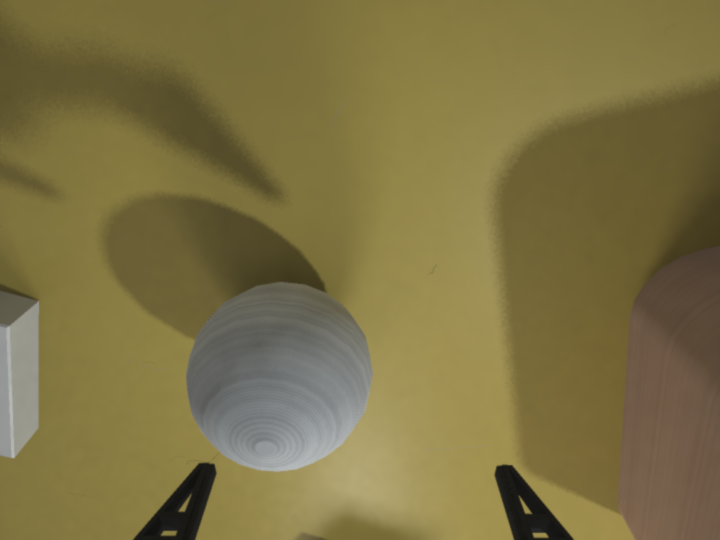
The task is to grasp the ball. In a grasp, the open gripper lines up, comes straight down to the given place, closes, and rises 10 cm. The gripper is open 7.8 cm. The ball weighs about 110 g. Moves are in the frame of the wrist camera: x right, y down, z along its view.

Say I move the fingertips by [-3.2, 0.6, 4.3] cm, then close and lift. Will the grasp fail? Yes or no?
Yes
